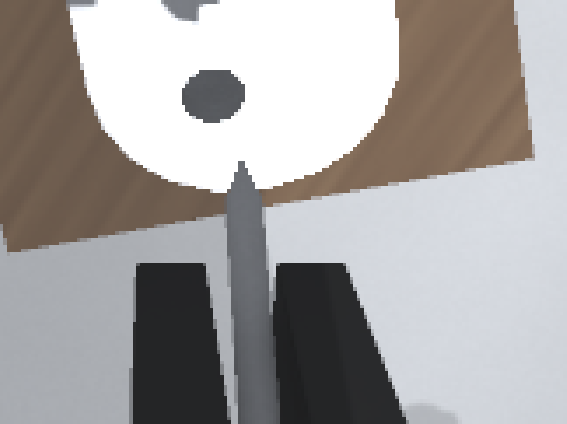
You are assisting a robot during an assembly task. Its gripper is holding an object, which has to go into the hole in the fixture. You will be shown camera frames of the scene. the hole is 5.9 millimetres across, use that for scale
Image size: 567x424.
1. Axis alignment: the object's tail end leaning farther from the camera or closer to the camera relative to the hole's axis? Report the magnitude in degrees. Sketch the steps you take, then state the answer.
Tip at (241, 162)
20 mm back along its center line: (253, 342)
If it were straight, that would be at (270, 307)
The difference has a component of 34.4 px farther from the camera
At about 10.29 px/mm, that's 34.4 / 10.29 = 3.3 mm
Its tail end leans asin(3.3 / 20) = 9° that way, so its tip points closer to the camera
So: Farther, 9°

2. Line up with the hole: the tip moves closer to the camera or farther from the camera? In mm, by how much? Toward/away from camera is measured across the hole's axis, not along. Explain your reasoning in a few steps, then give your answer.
Tip at (241, 162), hole at (213, 95)
Gap along the axis ≈ 12.1 mm
Pushed straight in, it lands at (226, 87)
Its miss has a component of 5.7 px closer to the camera
Scale that way ≈ 9.32 px/mm
Offset = 5.7 / 9.32 = 0.6 mm
So: Farther, 0.6 mm

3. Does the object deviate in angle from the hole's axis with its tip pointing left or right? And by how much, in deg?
Right, 5°

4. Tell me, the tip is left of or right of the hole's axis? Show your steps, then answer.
Tip at (241, 162), hole at (213, 95)
Gap along the axis ≈ 12.1 mm
Pushed straight in, it lands at (226, 87)
Its miss has a component of 14.1 px right
Scale that way ≈ 10.98 px/mm
Offset = 14.1 / 10.98 = 1.3 mm
So: Right

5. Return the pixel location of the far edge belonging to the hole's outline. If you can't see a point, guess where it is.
(218, 122)

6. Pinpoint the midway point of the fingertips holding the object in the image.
(237, 319)

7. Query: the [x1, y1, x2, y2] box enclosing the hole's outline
[181, 67, 246, 122]

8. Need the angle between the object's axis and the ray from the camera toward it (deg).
44°

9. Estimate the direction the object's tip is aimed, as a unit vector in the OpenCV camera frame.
[0.05, -0.58, 0.82]

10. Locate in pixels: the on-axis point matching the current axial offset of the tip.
(227, 170)

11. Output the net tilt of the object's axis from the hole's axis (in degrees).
11°
